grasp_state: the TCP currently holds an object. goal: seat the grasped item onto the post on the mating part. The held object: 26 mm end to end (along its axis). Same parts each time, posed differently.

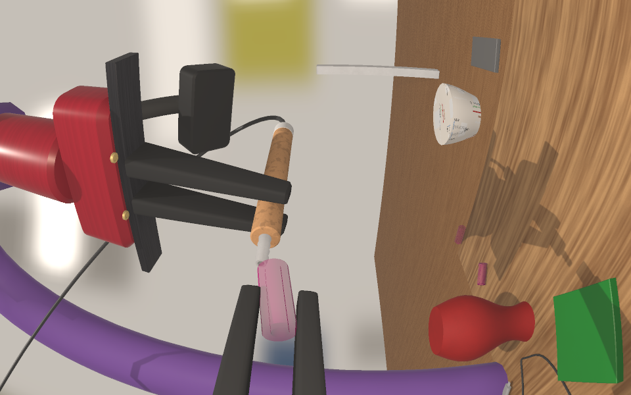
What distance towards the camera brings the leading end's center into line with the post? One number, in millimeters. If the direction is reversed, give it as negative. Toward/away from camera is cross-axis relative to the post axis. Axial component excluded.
-5.1
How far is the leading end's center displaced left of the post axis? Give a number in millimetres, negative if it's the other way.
-4.5

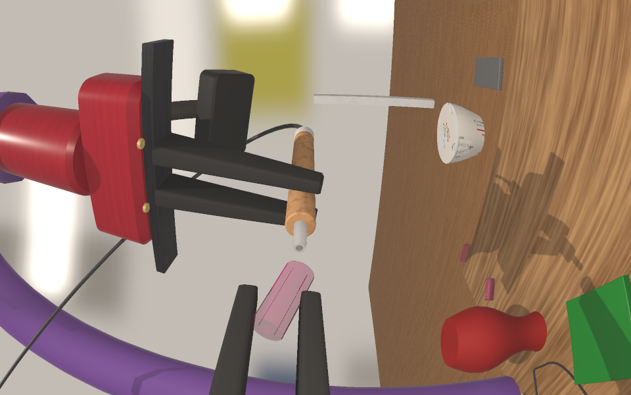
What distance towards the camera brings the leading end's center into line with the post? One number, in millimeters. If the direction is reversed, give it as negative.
+4.3
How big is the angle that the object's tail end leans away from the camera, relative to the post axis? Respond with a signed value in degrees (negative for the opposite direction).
+6
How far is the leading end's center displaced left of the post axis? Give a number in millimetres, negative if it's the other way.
-0.4

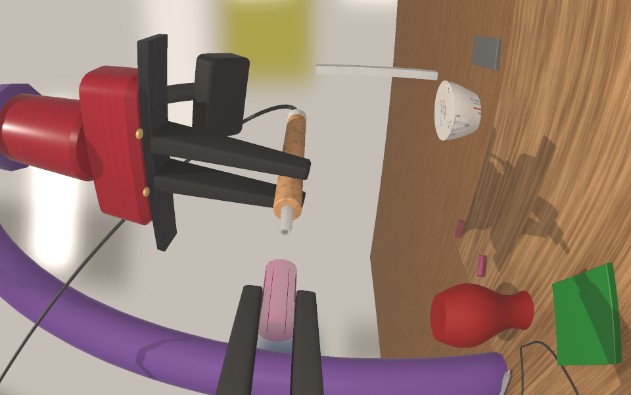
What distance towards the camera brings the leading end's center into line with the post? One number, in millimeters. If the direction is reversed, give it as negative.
+0.2
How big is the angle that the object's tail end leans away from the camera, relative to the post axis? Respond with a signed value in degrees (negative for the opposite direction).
0
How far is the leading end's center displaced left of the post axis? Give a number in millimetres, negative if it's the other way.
0.0
